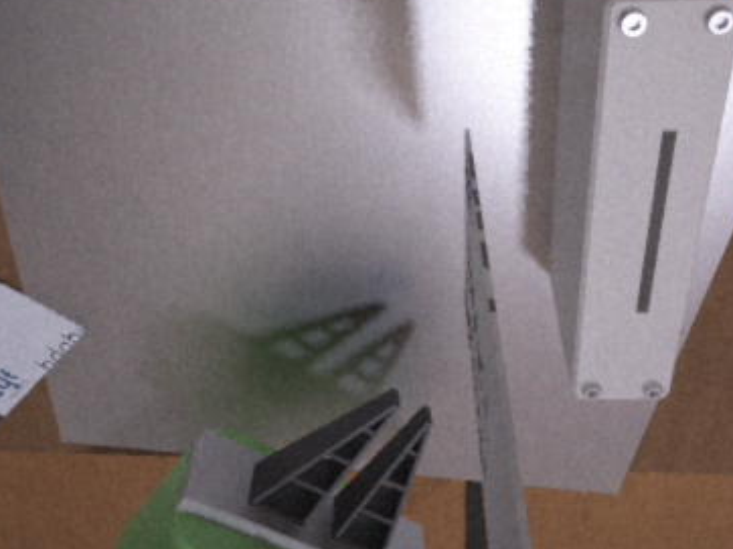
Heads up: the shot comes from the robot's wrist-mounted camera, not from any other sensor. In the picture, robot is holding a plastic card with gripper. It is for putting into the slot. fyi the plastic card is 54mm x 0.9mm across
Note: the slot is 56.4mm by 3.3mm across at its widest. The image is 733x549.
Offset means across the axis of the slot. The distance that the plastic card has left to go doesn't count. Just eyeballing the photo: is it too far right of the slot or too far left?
It's too far left.

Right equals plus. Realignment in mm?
41.6 mm

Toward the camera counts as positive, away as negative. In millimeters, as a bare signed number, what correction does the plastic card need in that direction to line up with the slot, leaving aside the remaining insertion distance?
-21.2

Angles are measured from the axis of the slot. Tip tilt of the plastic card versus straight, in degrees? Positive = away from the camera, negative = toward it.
-6°

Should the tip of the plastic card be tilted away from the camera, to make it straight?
Yes

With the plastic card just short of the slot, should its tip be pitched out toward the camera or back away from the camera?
Back away from the camera

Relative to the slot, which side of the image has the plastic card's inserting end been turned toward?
Left
